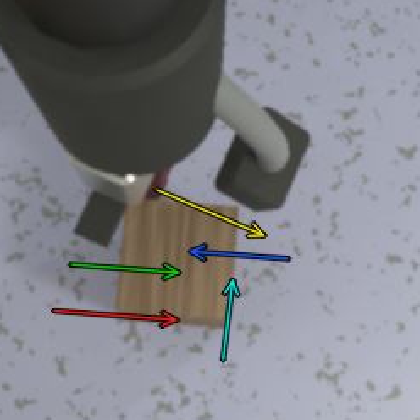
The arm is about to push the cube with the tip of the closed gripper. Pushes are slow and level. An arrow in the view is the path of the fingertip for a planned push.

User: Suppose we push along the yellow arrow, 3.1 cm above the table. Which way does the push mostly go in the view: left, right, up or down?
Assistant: right

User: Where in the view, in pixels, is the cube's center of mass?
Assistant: (180, 268)

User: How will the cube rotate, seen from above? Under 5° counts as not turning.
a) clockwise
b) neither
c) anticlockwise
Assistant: a
